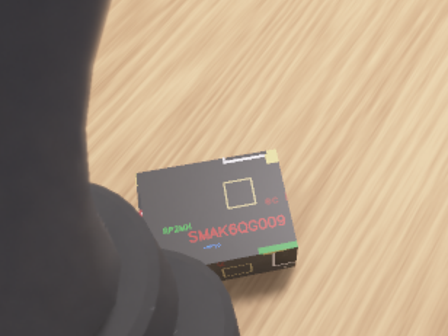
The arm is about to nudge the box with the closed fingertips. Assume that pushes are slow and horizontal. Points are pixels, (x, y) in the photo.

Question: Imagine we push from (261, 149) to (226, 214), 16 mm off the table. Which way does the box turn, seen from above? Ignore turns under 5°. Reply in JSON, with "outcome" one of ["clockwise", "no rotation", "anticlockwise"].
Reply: {"outcome": "clockwise"}
